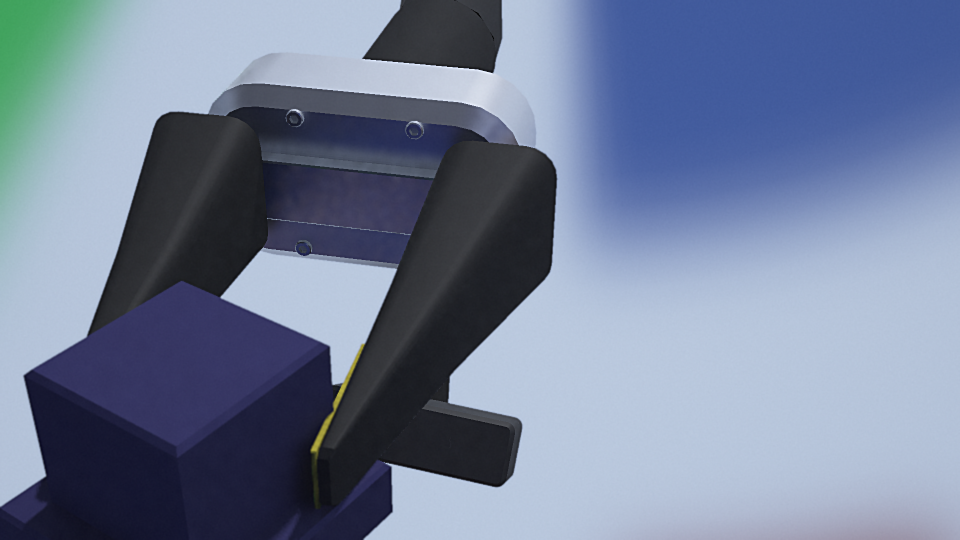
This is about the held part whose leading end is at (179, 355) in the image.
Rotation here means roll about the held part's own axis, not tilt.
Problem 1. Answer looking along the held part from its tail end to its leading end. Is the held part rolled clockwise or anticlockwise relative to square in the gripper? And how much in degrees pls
Anticlockwise, 23.2°
